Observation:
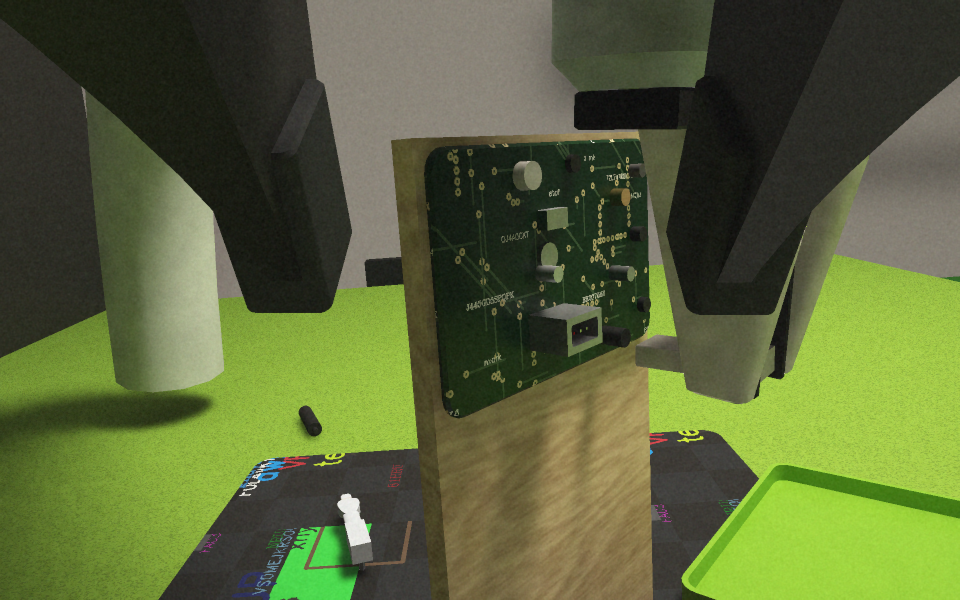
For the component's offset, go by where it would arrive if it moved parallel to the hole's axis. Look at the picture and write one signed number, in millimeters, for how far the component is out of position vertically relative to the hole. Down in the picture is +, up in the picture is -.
+2.5 mm
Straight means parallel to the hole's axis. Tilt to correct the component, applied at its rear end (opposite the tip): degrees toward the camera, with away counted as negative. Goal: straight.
3°
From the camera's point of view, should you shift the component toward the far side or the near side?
The near side
